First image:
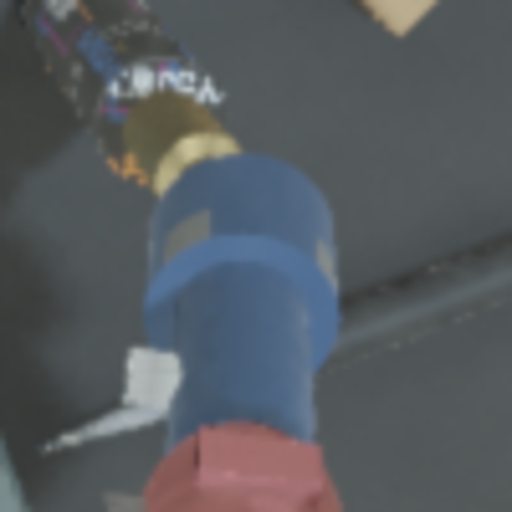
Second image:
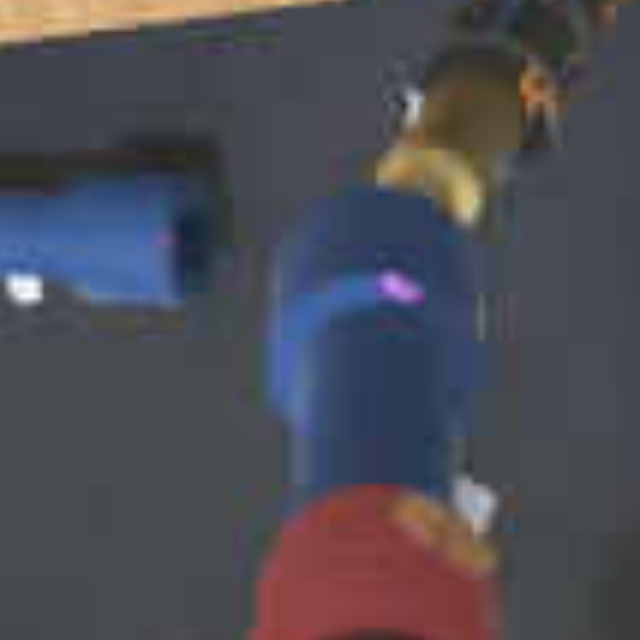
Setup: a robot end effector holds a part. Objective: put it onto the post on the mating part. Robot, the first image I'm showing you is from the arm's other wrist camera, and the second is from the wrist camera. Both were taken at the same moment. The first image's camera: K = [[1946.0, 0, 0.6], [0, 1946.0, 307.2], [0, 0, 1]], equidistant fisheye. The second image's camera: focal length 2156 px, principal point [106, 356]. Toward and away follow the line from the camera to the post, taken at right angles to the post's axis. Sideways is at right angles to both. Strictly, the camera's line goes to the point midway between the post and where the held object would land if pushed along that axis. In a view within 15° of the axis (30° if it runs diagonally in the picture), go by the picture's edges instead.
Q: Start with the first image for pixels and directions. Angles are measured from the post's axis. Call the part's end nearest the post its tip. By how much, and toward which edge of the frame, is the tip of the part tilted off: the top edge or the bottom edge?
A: 8.9° toward the top edge
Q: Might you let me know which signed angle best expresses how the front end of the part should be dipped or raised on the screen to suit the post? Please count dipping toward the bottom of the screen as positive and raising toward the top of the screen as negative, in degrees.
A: +8.9°
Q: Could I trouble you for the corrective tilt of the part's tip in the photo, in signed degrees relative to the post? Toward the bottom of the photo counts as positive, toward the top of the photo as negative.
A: +8.9°
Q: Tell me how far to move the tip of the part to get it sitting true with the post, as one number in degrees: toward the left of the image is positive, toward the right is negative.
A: 14.8°
